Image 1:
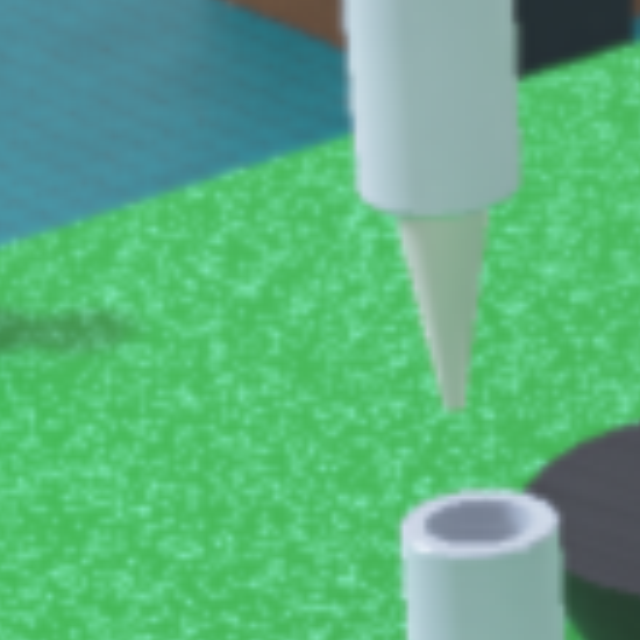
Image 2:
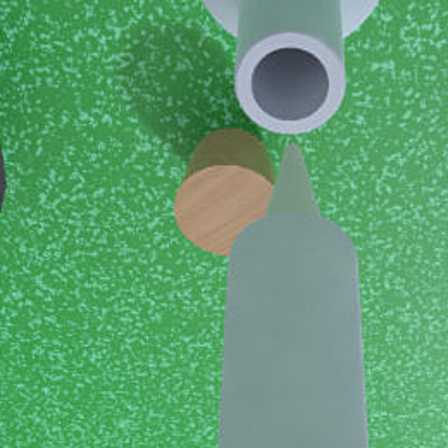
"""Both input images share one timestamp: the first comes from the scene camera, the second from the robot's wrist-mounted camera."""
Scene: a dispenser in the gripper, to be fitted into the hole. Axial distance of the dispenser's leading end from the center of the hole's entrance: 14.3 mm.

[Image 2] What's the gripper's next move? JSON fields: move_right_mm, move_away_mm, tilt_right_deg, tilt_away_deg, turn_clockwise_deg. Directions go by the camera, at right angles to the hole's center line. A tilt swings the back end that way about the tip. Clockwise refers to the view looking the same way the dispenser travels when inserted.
{"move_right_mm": -0.5, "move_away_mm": -2.4, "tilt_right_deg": 0, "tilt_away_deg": 0, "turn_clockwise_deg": 0}
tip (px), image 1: (454, 406)
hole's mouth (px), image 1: (479, 521)
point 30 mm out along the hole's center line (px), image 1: (464, 283)
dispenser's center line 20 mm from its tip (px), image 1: (444, 245)
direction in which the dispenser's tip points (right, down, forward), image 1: [0.06, 0.86, 0.51]
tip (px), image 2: (292, 149)
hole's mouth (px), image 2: (289, 85)
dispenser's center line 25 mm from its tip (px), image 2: (292, 253)
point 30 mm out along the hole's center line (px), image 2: (289, 199)
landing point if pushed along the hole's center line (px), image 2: (292, 98)
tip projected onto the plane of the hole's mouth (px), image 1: (461, 518)
